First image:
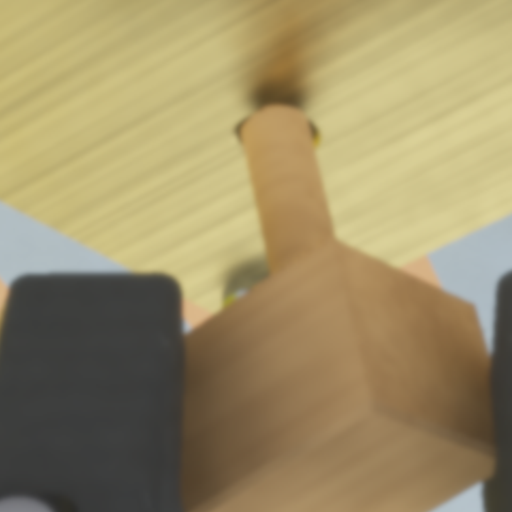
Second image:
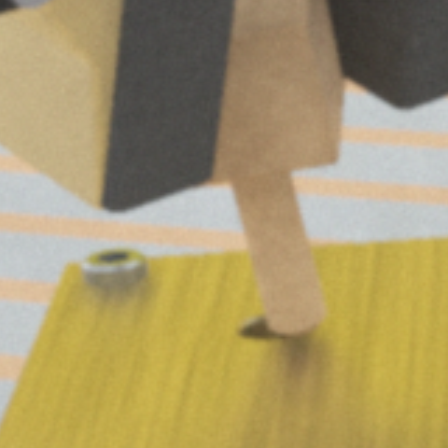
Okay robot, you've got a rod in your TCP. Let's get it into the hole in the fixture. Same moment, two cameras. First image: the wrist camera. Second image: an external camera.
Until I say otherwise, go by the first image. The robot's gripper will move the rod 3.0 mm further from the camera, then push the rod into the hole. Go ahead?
No. Tilt the rod's back end 11° to the left, pivoting on its tip. Then make that move, and guide it straight in.
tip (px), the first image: (272, 118)
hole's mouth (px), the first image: (276, 137)
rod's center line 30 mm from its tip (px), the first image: (354, 480)
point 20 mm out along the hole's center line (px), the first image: (271, 372)
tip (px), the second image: (299, 326)
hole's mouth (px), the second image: (273, 326)
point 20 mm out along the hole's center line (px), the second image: (249, 102)
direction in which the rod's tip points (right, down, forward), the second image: [0.17, 0.83, 0.53]
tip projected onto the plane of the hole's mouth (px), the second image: (300, 331)
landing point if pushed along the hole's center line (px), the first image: (272, 113)
